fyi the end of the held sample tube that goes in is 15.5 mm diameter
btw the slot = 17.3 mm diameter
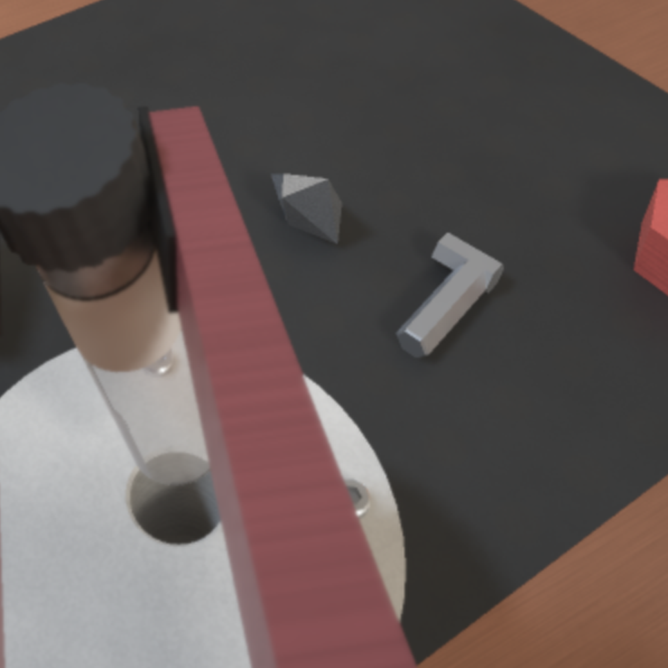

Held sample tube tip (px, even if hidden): [178, 440]
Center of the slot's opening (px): [177, 494]
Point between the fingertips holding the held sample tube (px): [65, 155]
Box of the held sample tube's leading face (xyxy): [136, 399, 221, 483]
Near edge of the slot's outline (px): [179, 542]
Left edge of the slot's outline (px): [129, 494]
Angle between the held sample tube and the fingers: 87°
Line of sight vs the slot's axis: 28°
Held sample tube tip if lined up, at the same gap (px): [175, 418]
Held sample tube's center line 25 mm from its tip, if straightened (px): [175, 346]
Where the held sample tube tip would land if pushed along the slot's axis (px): [180, 515]

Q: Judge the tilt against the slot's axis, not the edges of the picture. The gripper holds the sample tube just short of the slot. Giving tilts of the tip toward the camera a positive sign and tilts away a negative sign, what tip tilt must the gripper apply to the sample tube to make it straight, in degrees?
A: +5°

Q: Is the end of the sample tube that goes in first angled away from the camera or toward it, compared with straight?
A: away

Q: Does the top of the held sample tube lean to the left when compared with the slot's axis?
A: Yes

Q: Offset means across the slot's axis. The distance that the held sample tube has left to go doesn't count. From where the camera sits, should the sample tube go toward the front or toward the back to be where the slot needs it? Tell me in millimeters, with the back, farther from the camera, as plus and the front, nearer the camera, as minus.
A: +4 mm

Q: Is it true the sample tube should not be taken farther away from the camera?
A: No
